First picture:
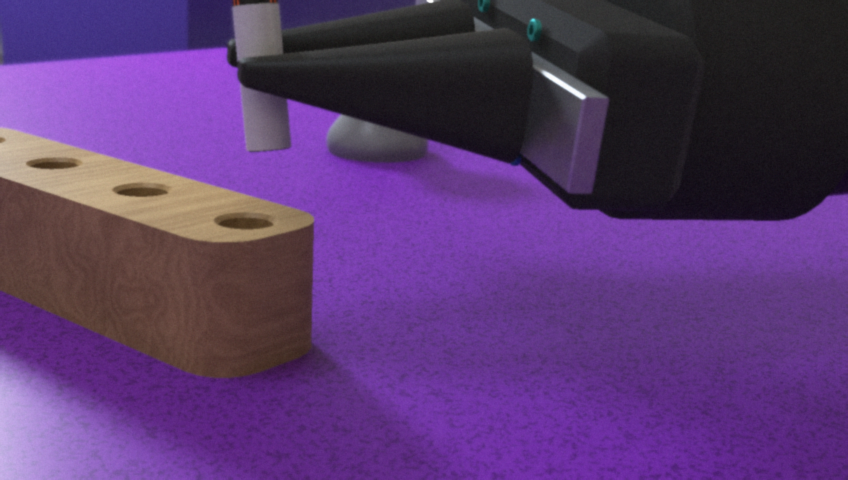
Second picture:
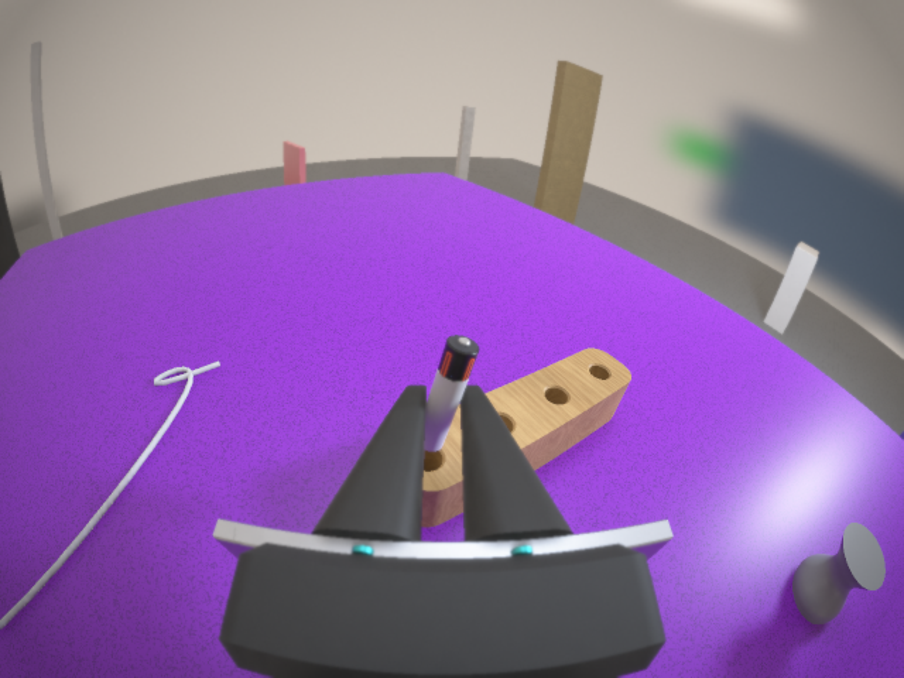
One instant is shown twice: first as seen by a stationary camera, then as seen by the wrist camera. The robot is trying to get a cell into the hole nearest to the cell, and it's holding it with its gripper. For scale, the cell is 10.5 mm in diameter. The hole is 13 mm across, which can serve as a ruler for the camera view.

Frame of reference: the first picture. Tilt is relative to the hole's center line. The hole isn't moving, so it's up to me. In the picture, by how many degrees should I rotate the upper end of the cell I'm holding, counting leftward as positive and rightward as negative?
-6°
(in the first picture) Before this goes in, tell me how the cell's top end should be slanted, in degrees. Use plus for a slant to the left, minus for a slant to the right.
-6°
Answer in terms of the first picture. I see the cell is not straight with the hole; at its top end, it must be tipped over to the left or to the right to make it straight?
It must be tipped to the right.
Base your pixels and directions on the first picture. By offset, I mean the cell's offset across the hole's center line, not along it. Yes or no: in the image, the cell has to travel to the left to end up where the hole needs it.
Yes
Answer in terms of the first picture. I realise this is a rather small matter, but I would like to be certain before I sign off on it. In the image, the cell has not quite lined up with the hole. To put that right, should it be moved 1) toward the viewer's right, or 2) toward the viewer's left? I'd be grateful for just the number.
2
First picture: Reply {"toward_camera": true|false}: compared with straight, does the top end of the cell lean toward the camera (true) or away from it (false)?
{"toward_camera": false}
